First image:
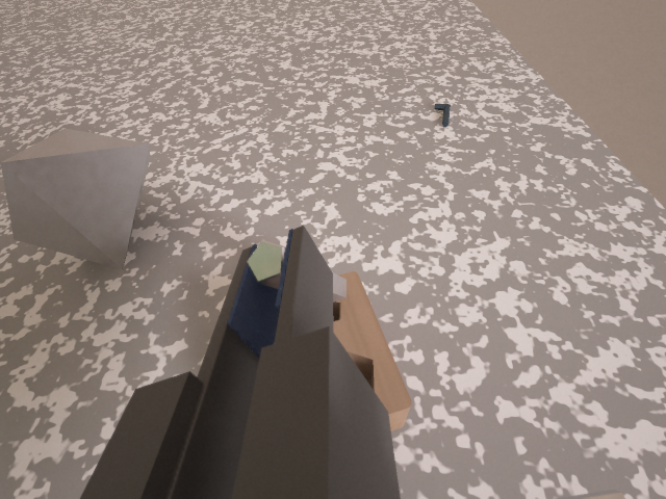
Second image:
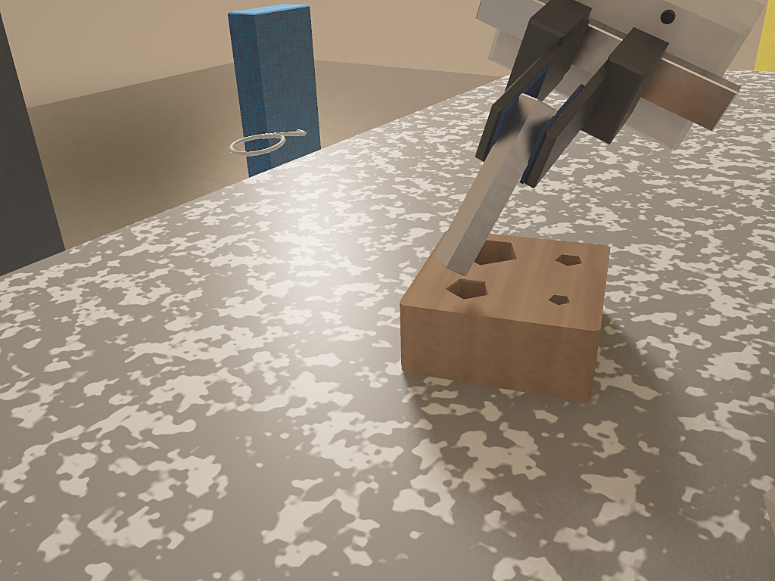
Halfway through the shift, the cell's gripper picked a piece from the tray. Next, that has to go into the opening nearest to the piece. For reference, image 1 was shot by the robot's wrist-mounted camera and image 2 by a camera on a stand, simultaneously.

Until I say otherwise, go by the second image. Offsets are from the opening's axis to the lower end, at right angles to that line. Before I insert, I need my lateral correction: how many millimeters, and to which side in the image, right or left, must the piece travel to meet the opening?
6.4 mm, right
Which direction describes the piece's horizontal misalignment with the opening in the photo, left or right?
Left
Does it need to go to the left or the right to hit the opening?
right
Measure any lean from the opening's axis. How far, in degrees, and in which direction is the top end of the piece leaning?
27.1° to the right
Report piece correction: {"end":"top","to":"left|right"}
{"end":"top","to":"left"}
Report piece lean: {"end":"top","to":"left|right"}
{"end":"top","to":"right"}
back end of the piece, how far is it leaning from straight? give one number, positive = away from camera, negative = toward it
+14.9°
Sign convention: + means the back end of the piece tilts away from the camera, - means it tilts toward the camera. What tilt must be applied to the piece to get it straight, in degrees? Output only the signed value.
-14.9
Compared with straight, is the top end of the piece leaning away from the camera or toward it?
Away
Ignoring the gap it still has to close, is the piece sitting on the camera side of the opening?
Yes
